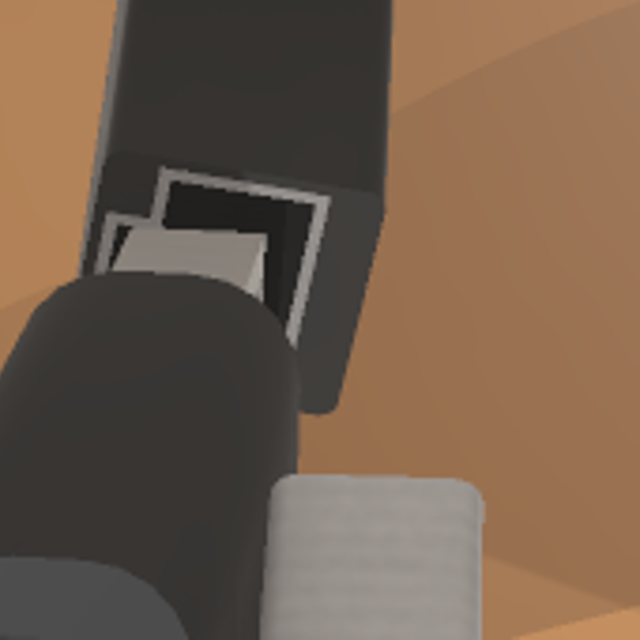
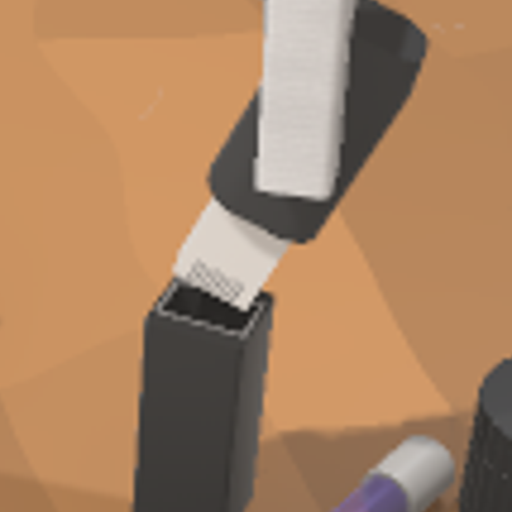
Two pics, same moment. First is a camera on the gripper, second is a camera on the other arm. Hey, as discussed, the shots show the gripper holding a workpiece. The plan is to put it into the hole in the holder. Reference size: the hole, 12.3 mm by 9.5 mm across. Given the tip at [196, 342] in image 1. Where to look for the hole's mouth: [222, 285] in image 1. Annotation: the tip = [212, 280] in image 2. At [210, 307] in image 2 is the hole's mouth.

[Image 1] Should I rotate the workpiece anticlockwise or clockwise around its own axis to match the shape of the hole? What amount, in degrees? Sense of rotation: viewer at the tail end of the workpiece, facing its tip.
10 deg clockwise
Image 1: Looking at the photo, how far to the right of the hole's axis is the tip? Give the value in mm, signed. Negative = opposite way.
-1.0
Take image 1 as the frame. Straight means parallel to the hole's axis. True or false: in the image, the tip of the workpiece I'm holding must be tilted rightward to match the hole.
False
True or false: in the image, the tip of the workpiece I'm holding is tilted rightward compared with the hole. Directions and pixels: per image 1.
True
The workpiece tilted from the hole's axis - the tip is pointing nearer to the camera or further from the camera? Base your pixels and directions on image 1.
further
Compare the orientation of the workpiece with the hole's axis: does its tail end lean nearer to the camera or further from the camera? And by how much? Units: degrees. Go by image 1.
22 deg nearer
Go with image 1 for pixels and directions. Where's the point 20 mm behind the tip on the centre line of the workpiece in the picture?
[140, 489]
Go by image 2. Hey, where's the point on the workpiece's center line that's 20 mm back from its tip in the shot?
[279, 175]
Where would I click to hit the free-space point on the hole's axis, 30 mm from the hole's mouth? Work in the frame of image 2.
[226, 128]
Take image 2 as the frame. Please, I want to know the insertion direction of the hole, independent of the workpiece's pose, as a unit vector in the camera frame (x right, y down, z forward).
[0.00, 0.76, 0.65]
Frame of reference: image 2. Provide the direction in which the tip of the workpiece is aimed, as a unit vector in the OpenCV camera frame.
[-0.39, 0.67, 0.64]
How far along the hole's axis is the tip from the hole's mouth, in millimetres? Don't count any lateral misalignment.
4.1 mm
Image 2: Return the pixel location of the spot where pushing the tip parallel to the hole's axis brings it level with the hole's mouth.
[210, 303]
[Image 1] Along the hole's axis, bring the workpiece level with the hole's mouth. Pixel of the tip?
[201, 288]
